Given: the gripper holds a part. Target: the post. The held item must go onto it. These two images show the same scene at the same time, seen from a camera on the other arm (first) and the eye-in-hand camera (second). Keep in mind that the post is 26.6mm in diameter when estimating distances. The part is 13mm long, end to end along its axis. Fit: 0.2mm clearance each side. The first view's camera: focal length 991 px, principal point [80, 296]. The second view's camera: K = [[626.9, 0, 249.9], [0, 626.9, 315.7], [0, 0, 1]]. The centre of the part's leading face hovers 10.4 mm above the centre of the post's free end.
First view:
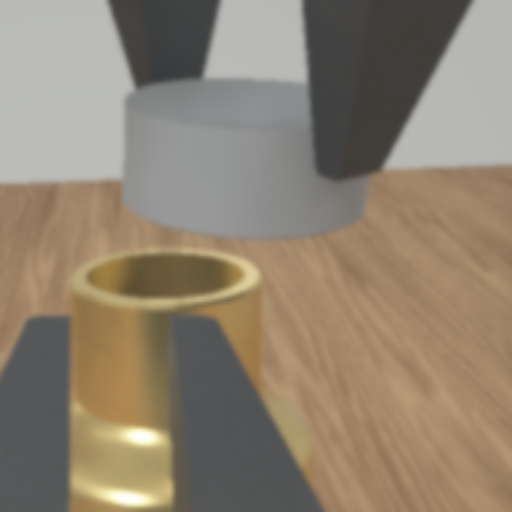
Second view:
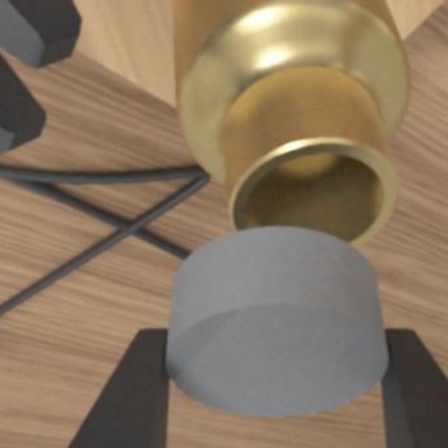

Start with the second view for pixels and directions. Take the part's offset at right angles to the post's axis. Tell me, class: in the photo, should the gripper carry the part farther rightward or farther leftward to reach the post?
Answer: It should carry it farther rightward.

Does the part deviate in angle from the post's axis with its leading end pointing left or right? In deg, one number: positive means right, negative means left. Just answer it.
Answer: 5

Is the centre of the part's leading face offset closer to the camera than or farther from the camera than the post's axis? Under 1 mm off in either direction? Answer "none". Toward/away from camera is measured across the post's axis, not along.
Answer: Farther
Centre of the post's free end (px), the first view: [164, 274]
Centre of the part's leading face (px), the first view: [242, 200]
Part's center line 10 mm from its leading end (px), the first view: [247, 125]
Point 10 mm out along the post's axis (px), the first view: [163, 203]
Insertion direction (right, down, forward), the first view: [0.04, 0.95, 0.31]
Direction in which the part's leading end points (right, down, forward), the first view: [0.00, 0.92, 0.39]
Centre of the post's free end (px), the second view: [314, 208]
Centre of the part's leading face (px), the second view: [274, 295]
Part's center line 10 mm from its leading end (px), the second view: [275, 349]
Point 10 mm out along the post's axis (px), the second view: [324, 257]
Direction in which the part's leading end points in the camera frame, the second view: [0.00, -0.82, 0.57]
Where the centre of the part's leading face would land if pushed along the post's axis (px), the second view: [267, 244]
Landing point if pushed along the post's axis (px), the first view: [241, 276]
